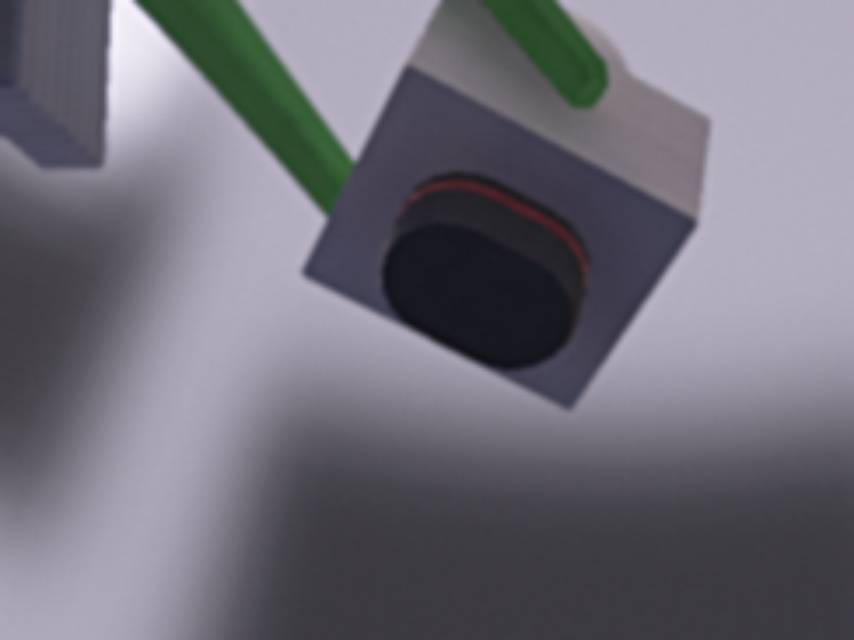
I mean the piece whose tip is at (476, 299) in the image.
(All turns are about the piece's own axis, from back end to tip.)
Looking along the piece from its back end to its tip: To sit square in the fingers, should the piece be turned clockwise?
No
